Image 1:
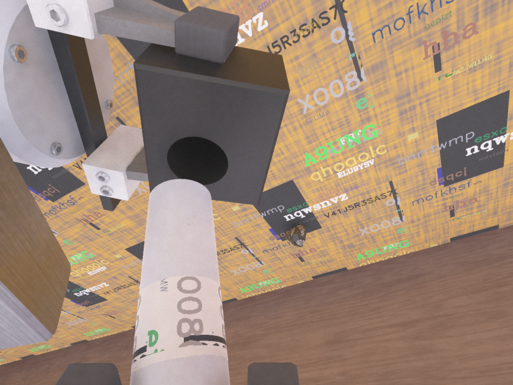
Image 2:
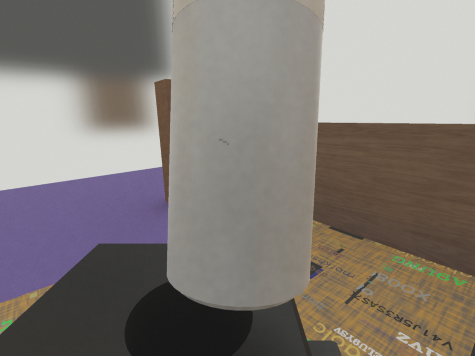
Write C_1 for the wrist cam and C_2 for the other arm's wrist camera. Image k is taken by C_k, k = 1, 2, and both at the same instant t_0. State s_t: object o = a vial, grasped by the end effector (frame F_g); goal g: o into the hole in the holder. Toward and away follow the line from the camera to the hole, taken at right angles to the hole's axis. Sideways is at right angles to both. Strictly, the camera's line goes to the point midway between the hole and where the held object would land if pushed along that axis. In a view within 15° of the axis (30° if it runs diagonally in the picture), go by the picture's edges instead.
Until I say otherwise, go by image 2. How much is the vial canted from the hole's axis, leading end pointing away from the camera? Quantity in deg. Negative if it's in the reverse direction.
-11

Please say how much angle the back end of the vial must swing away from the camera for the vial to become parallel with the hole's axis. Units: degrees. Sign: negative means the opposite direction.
-11

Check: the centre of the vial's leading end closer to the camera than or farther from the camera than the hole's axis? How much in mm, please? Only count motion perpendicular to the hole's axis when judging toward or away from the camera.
closer, 4.7 mm

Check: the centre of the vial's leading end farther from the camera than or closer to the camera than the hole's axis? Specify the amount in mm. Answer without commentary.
closer, 4.7 mm

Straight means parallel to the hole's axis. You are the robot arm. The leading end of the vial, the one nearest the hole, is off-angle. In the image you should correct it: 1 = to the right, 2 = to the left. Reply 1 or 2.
1

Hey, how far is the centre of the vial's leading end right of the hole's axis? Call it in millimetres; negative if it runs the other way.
7.4

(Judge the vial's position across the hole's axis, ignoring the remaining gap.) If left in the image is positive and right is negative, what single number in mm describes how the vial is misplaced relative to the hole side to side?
-7.4 mm
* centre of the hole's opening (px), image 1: [197, 162]
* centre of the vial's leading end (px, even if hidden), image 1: [181, 198]
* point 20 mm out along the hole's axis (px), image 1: [187, 204]
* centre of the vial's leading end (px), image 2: [237, 274]
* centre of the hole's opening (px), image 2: [191, 313]
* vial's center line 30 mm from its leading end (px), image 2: [245, 64]
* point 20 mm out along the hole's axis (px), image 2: [185, 202]
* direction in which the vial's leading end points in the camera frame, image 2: [-0.04, 1.00, 0.05]
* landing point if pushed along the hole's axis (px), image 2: [237, 332]
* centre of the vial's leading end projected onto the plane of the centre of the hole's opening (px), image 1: [186, 178]
